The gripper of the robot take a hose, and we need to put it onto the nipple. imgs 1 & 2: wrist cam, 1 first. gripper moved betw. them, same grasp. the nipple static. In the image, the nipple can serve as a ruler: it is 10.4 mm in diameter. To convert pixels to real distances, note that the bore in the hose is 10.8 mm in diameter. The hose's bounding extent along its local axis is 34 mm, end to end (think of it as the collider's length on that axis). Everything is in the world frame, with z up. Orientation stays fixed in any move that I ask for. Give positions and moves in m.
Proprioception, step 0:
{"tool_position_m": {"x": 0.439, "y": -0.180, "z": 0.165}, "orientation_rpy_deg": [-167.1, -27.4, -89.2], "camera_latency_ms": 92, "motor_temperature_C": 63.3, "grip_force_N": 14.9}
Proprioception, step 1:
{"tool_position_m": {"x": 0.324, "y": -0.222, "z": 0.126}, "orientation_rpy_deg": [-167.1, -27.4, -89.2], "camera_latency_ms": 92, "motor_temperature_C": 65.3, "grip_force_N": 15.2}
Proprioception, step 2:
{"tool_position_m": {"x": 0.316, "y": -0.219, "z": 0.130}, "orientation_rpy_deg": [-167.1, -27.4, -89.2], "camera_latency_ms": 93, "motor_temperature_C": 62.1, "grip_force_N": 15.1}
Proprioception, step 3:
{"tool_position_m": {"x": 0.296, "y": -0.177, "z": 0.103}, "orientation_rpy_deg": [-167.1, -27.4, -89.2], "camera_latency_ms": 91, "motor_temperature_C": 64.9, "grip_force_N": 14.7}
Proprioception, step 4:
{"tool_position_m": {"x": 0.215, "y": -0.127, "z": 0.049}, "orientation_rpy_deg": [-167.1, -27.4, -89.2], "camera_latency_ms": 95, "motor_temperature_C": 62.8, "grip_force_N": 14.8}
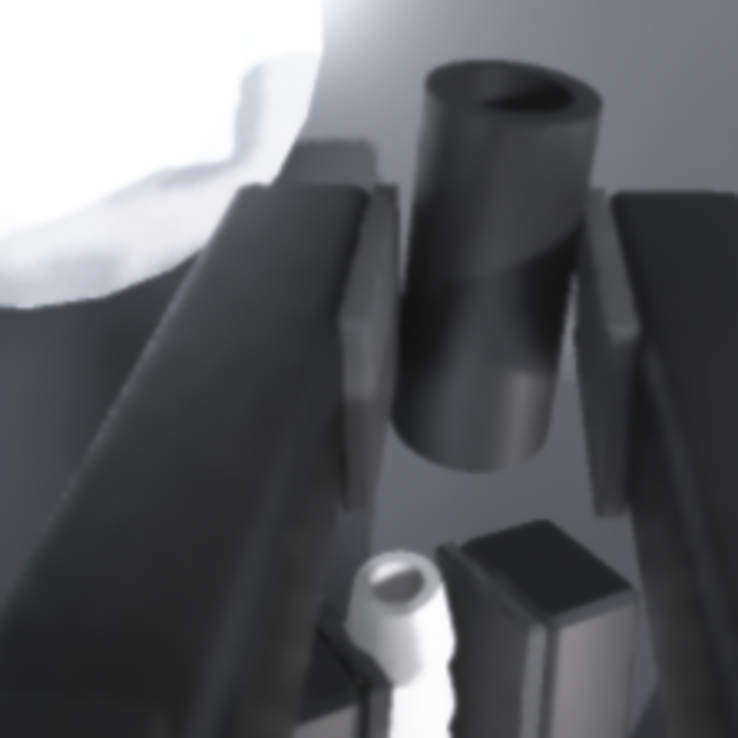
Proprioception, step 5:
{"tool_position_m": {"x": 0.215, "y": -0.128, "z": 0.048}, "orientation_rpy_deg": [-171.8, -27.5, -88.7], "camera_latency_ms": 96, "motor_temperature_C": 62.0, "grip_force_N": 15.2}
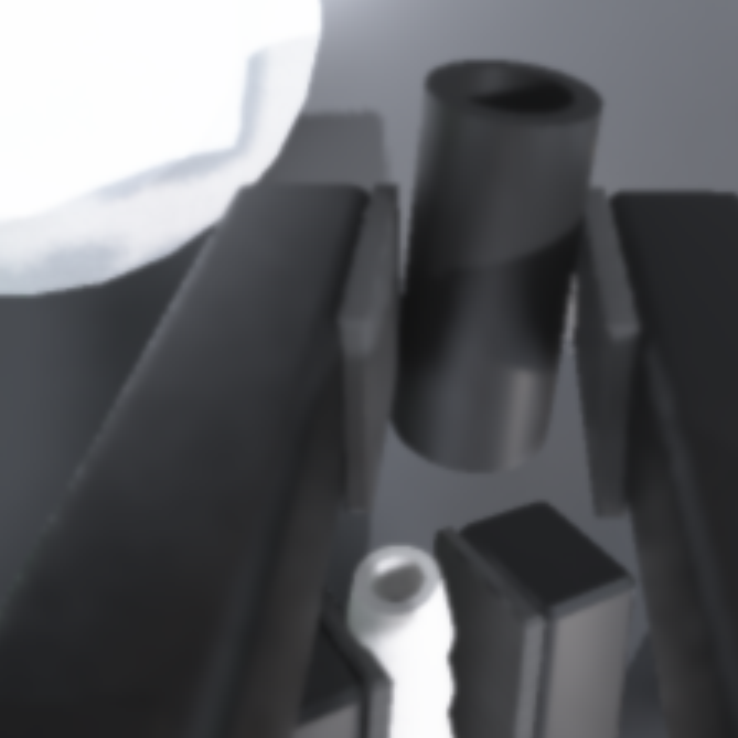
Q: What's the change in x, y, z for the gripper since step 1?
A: {"x": -0.109, "y": 0.094, "z": -0.078}

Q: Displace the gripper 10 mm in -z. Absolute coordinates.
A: {"x": 0.215, "y": -0.128, "z": 0.038}

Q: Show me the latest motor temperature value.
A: 62.0 C
